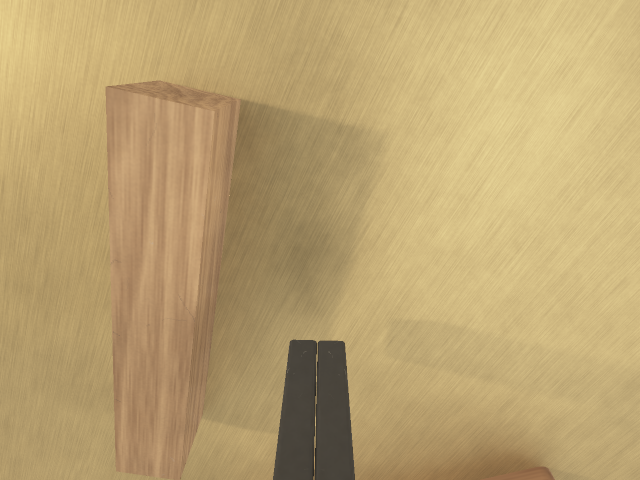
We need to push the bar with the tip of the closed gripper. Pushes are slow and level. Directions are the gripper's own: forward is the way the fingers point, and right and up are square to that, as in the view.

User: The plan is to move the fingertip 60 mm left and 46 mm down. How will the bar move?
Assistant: It slides, and turns clockwise by about 15° (seen from above).
